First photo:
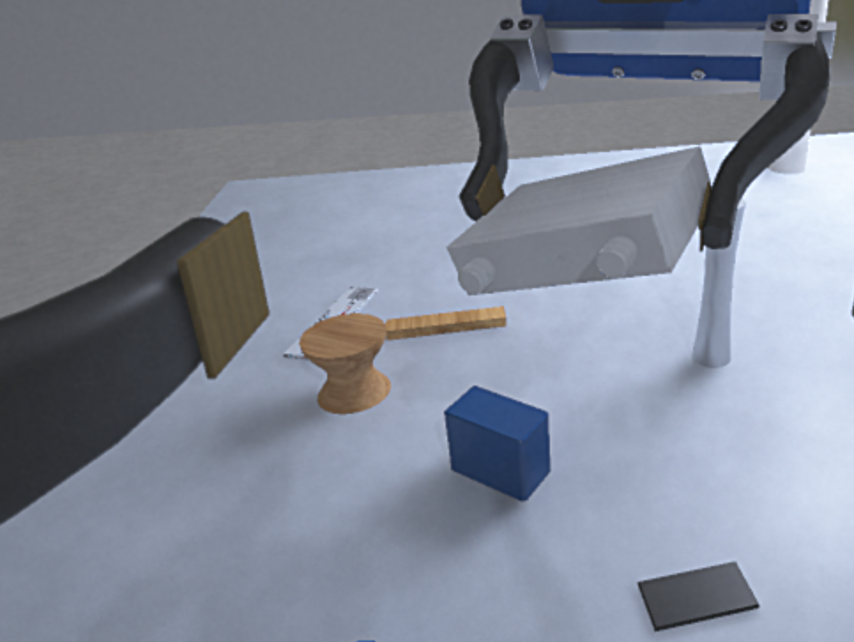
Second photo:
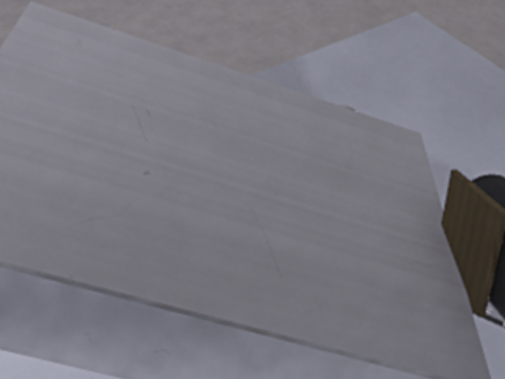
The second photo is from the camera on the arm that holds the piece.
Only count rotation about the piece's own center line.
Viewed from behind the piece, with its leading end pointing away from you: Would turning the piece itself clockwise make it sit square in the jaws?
no
